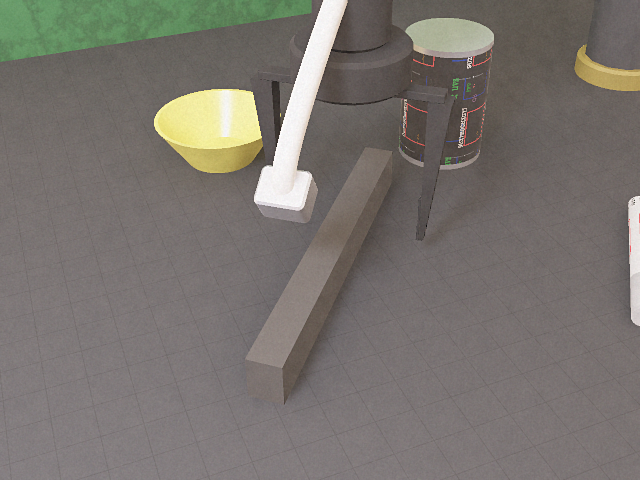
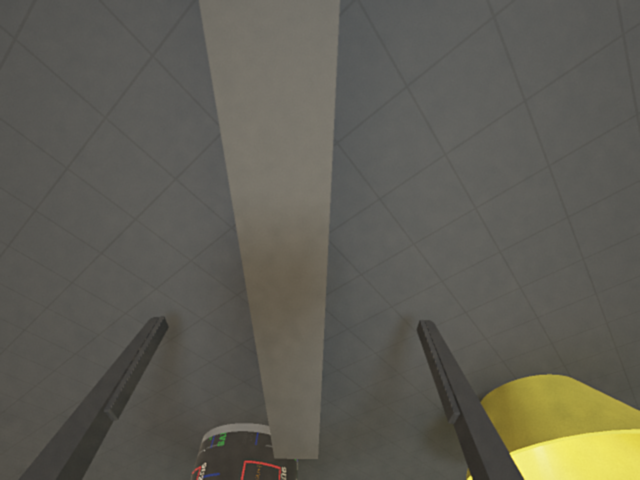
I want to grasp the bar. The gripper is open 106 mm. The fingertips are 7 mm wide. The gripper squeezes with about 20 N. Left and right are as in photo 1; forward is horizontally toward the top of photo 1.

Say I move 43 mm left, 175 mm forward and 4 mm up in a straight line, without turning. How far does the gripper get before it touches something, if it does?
About 71 mm
